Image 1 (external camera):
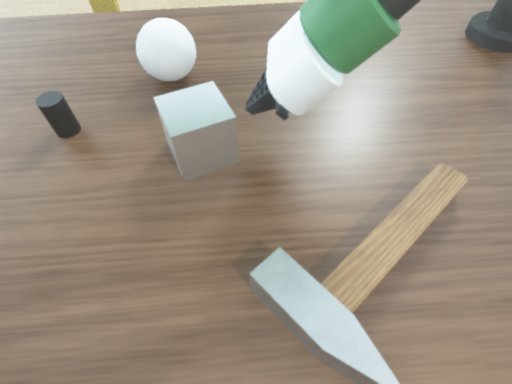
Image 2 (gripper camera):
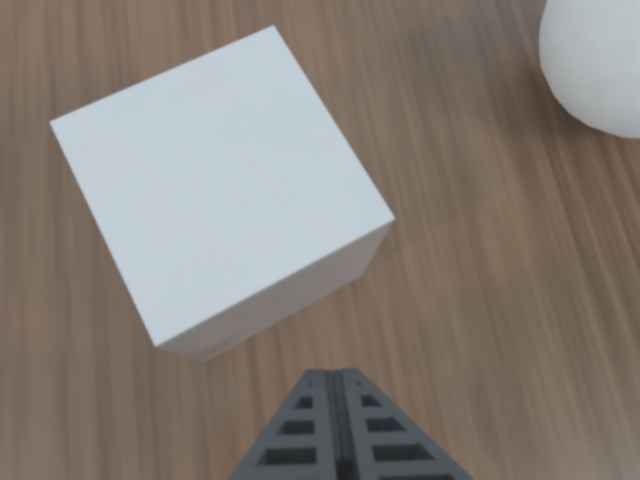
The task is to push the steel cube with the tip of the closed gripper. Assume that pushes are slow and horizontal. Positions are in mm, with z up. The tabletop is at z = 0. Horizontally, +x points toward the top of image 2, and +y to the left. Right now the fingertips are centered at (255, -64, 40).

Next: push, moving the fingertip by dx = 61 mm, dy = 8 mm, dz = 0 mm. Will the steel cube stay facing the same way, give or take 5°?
No

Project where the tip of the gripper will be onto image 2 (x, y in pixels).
(302, 166)

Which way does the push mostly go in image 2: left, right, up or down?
up

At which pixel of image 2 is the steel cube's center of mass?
(234, 212)
